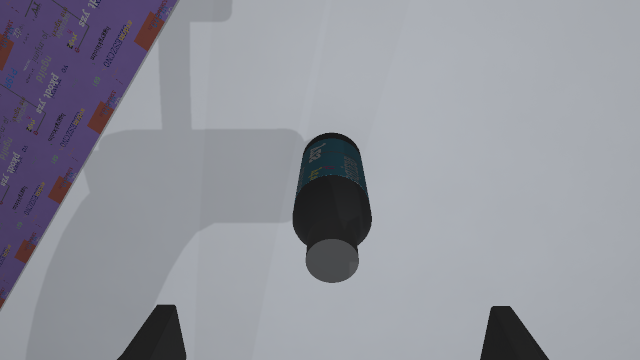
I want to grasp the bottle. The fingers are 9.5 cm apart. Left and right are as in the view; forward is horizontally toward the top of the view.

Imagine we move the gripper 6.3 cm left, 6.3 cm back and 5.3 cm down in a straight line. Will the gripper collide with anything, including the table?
No
